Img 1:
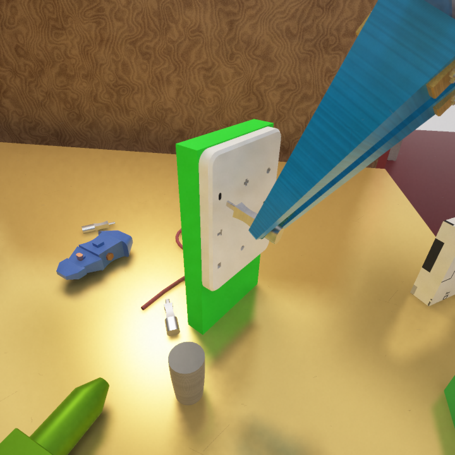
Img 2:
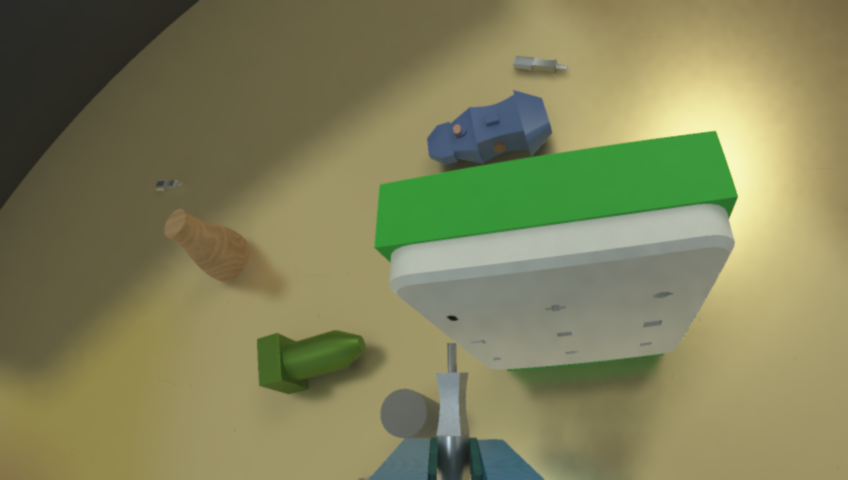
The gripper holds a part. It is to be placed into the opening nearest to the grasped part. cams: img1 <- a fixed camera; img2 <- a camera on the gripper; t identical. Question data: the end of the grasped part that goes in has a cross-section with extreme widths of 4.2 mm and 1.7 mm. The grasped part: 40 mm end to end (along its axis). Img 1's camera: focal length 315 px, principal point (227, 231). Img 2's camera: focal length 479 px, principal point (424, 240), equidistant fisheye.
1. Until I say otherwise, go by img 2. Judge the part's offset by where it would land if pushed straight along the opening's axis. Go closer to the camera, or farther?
Closer.
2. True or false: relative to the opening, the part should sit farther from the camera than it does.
False
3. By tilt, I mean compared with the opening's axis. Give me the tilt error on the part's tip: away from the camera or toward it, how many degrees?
Toward the camera, 10°
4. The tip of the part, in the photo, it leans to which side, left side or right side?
left
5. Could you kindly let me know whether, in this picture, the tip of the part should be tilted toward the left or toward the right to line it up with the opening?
The tip should be tilted toward the right.
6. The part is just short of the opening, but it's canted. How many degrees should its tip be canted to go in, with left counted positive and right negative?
-2°
